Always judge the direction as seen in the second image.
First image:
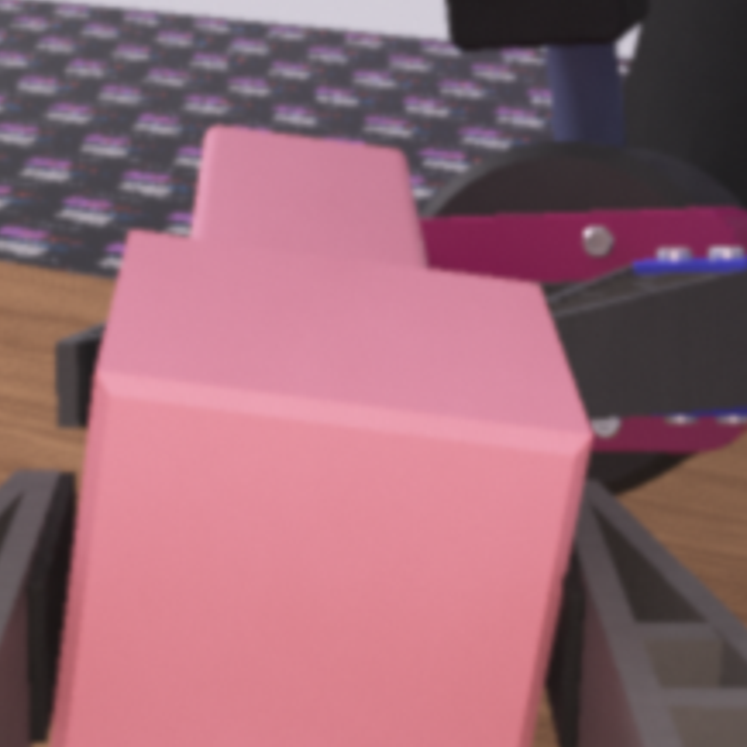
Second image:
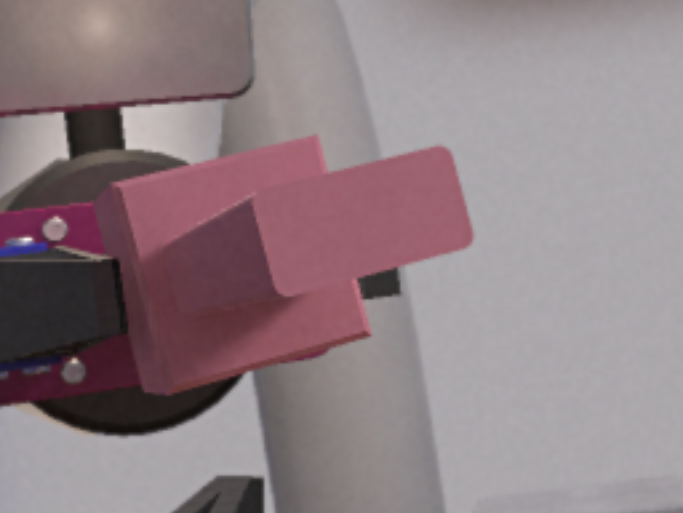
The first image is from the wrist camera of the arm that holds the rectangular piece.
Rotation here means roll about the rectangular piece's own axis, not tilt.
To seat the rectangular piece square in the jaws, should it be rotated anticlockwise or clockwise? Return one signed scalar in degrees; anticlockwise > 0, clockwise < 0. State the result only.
-7
